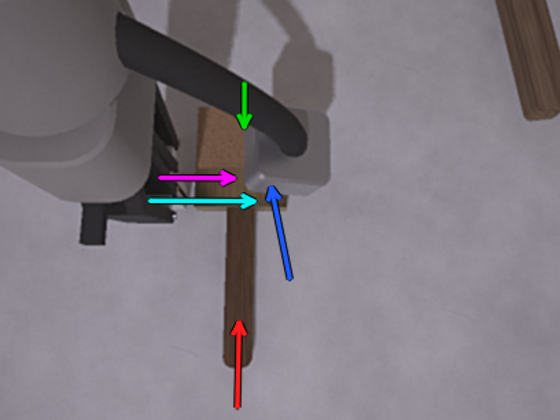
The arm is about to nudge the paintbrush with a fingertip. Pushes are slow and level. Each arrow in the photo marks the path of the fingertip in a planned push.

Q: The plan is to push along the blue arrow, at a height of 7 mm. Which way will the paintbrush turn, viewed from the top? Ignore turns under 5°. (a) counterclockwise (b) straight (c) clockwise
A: a

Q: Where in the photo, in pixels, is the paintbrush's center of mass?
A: (241, 200)

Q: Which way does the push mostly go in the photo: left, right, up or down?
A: up

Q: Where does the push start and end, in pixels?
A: From (289, 278) to (271, 188)
